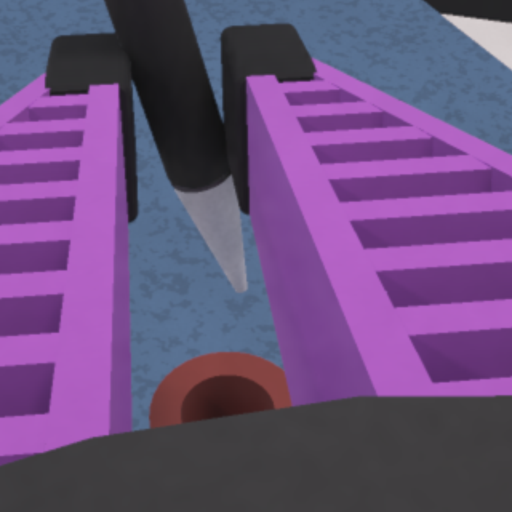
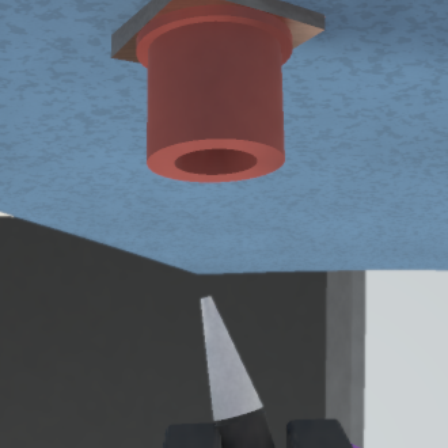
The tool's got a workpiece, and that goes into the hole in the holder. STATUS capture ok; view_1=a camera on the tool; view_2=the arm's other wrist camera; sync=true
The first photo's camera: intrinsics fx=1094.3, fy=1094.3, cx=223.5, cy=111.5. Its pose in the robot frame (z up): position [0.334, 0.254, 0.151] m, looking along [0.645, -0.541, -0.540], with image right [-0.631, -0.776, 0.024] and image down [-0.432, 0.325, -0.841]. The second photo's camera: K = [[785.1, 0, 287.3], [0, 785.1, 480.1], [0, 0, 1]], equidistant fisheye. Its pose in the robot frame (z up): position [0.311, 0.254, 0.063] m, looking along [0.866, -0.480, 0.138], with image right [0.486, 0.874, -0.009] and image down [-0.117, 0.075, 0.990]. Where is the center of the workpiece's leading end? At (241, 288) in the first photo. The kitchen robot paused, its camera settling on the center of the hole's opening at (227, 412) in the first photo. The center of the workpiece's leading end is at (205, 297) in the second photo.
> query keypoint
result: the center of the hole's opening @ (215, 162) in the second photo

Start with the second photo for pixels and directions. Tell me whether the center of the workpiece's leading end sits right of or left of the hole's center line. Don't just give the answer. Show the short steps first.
Tip at (205, 297), hole at (215, 162)
Gap along the axis ≈ 22.9 mm
Pushed straight in, it lands at (203, 167)
Its miss has a component of 12.8 px left
Scale that way ≈ 5.93 px/mm
Offset = 12.8 / 5.93 = 2.2 mm
Answer: Left

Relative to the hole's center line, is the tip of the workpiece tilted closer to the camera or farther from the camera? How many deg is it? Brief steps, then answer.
If it were straight, the workpiece would be seen about 81° from end-on
It's seen about 86° from end-on
Its tail end leans 86 - 81 = 5° farther from the camera, so its tip points closer to the camera
Answer: Closer, 5 degrees

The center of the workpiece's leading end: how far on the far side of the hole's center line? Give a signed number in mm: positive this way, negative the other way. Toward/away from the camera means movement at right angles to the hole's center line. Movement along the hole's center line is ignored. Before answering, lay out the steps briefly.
The second photo: tip at (205, 297), hole at (215, 162)
The first photo: tip at (241, 288), hole at (227, 412)
Let g be the gap along the axis, d the offset away from the second photo's camera, and s the offset to the right in the second photo
s ≈ -2.1 mm
In the second photo it looks 22.5 mm out along the axis: 0.95 g + 0.32 d = 22.5
In the first photo it looks 16.2 mm out along the axis: 0.62 g + 0.78 d - 0.06 s = 16.2
Solving: g = 22.9 mm, d = 2.4 mm
Answer: 2.4

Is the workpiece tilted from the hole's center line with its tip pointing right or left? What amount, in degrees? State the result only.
Left, 14 degrees

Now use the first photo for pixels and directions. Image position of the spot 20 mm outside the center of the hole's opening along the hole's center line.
(227, 317)

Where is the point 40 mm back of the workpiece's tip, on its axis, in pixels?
(157, 38)

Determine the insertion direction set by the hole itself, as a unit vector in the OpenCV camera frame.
[0.01, 0.81, 0.59]

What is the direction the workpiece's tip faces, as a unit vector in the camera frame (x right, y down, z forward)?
[0.25, 0.82, 0.52]

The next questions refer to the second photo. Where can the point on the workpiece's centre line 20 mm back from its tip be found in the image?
(238, 412)

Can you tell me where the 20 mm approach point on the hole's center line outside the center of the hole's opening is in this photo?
(218, 277)

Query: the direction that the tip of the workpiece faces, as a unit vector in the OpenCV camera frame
[-0.26, -0.95, -0.19]

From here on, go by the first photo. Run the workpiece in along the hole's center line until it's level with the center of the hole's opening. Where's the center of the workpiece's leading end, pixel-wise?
(240, 397)
